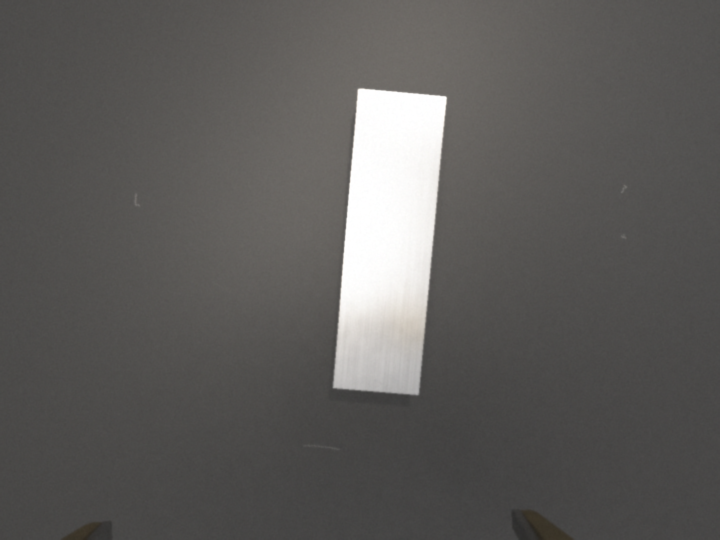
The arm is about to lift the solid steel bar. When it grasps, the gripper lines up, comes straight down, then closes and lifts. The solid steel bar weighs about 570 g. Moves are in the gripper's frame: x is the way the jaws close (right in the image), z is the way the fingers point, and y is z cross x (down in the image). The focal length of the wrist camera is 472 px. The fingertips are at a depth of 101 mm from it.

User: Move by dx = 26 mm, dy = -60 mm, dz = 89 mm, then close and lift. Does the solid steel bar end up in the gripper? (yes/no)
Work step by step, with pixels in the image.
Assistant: Open fingertips: [286, 249] and [499, 244]
Their height above the table: 20 mm
Way in: clear.
Between the pads: nothing. They close 3 mm short of it.
Answer: no
